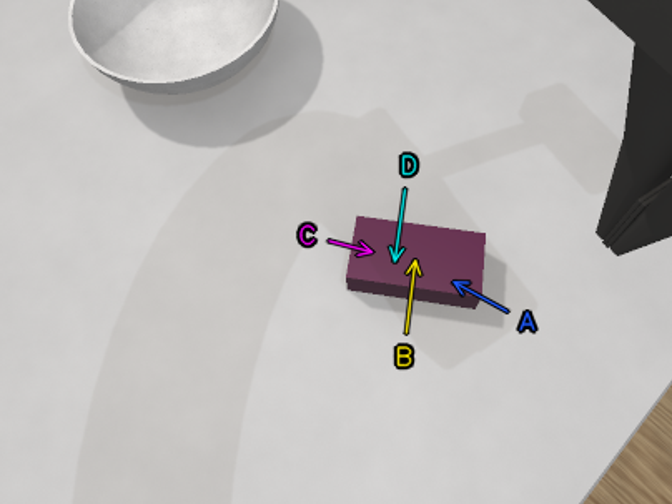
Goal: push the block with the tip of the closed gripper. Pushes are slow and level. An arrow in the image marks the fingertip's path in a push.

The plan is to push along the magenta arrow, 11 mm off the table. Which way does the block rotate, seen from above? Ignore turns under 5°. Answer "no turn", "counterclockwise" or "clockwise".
no turn

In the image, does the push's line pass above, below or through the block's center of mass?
Through it

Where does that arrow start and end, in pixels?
From [328, 241] to [371, 252]
